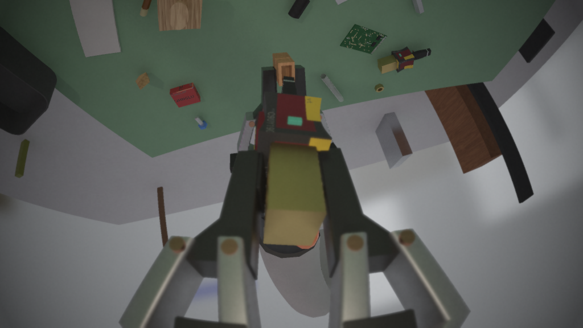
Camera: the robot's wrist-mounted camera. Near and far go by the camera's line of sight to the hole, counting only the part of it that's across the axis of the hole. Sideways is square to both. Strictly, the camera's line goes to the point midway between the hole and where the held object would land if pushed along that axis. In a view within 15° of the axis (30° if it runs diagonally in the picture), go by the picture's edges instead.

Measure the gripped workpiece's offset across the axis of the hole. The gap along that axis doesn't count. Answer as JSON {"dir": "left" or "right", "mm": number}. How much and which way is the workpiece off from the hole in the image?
{"dir": "left", "mm": 3.0}
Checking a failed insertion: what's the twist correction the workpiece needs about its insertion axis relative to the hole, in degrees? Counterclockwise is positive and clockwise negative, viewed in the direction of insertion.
9°
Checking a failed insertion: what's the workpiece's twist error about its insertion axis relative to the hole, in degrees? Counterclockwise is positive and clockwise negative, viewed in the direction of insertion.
-9°
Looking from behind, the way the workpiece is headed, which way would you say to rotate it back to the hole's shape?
Counterclockwise.
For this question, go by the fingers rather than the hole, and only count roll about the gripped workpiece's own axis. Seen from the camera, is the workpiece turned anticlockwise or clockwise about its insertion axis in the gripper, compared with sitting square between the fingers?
Clockwise
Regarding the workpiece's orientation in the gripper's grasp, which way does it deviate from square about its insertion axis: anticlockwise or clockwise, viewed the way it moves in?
Clockwise
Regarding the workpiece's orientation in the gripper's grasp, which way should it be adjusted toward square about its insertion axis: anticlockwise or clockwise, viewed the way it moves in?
Anticlockwise
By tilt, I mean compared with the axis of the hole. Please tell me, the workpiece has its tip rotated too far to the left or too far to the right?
Too far to the right.
